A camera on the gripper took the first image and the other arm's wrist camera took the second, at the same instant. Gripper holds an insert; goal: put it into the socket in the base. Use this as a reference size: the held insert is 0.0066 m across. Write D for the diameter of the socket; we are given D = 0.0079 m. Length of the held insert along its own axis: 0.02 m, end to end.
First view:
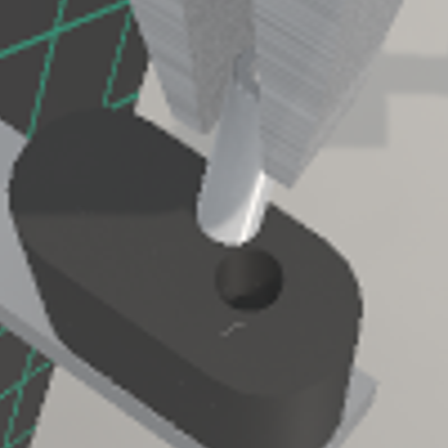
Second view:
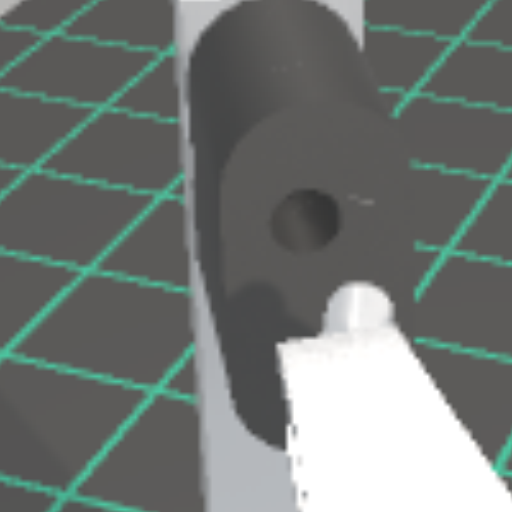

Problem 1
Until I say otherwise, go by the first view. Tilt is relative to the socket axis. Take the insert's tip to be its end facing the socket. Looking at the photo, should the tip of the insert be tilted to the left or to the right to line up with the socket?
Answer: To the right.

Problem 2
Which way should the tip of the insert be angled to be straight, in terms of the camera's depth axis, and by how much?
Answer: Away from the camera, 9°

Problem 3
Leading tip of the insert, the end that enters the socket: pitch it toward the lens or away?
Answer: Away

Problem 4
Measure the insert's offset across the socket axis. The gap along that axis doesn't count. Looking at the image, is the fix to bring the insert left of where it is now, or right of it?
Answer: The fix is to bring it right.

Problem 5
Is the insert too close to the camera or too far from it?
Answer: Too close

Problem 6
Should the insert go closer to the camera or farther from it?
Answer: Farther

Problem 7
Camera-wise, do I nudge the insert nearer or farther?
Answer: farther
